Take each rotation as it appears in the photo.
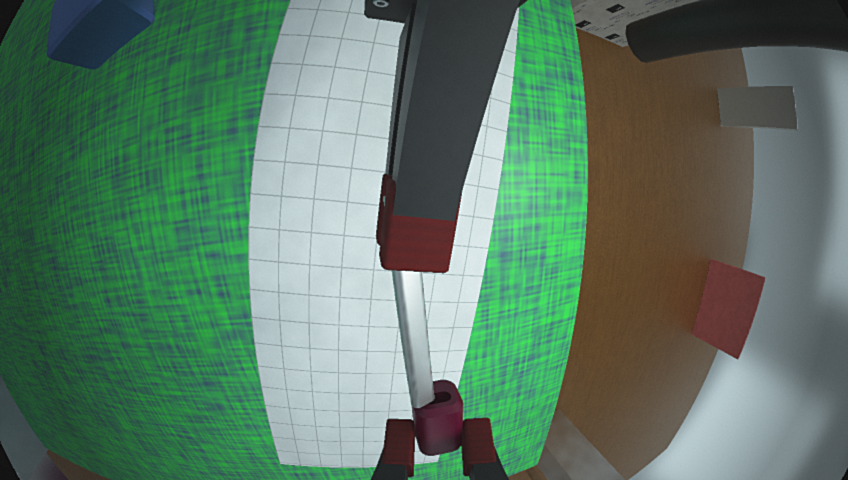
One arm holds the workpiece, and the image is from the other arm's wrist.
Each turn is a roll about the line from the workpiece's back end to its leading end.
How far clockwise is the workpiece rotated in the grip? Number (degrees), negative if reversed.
-25
